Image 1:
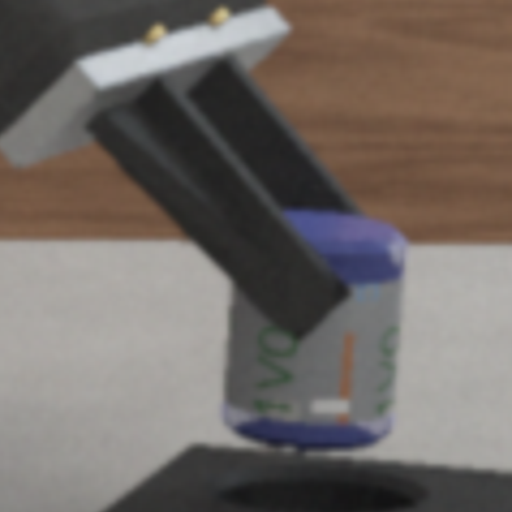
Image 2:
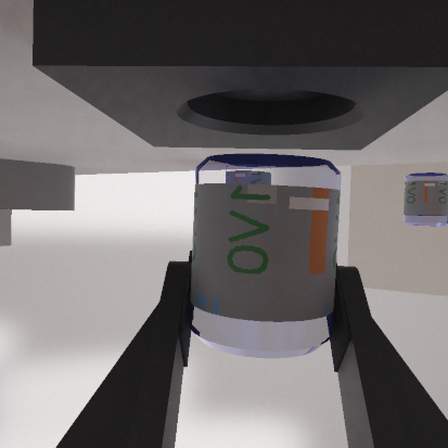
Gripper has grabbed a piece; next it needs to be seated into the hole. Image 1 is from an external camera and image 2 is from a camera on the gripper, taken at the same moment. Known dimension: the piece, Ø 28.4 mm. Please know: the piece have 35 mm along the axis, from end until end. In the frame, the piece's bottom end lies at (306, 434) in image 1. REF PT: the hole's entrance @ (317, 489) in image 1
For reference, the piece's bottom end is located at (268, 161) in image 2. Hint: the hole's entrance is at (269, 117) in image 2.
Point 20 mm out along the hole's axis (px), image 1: (322, 371)
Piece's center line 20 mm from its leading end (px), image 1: (314, 316)
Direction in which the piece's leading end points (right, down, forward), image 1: [-0.08, 0.98, 0.17]
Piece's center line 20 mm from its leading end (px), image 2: (263, 261)
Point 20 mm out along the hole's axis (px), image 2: (266, 215)
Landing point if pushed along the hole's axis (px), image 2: (269, 114)
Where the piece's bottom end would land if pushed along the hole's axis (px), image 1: (303, 488)

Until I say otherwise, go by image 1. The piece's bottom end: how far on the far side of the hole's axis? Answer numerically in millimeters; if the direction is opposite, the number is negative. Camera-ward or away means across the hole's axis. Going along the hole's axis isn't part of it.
+0.4

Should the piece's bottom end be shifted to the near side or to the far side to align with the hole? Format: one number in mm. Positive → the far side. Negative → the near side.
-0.4

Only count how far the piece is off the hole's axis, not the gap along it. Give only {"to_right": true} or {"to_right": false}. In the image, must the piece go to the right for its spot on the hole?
{"to_right": true}

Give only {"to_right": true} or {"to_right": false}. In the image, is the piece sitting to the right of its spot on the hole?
{"to_right": false}

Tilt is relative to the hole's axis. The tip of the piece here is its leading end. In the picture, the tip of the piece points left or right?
left

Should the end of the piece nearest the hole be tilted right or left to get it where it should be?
right

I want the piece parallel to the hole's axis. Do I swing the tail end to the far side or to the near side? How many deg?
1.5° to the far side

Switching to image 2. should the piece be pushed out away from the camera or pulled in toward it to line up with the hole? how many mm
pushed out away from the camera, 2.3 mm

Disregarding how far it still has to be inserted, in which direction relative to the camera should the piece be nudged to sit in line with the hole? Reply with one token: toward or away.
away
